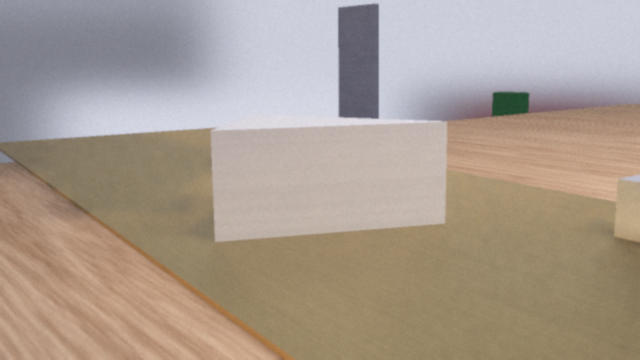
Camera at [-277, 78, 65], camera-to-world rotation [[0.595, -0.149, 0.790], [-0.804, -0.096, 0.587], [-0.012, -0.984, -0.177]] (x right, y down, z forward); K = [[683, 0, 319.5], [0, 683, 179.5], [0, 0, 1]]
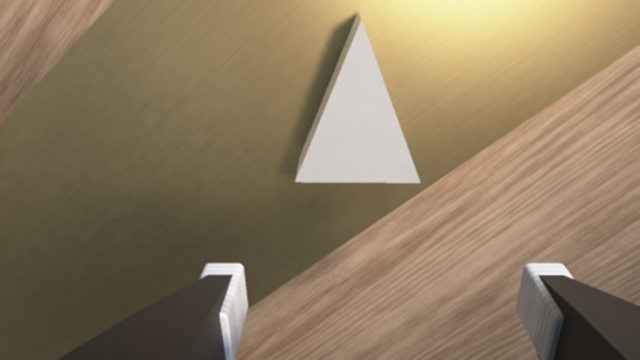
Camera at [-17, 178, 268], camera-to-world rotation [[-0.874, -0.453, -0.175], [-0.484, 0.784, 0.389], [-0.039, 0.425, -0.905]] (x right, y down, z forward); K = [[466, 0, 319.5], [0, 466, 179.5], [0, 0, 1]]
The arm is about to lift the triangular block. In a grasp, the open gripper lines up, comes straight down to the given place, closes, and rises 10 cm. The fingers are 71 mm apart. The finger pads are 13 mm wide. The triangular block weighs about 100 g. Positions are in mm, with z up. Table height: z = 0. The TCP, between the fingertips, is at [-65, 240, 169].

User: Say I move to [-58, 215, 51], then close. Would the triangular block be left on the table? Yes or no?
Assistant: Yes

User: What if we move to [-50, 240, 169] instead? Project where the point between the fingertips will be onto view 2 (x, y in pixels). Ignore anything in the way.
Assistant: [330, 262]

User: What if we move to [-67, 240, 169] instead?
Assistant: [386, 290]

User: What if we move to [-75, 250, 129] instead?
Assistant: [379, 247]

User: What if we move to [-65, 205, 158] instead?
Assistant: [451, 163]

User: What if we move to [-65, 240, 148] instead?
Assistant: [375, 244]

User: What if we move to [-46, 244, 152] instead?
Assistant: [314, 235]

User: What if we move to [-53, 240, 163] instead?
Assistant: [339, 255]

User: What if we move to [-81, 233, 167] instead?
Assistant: [444, 290]
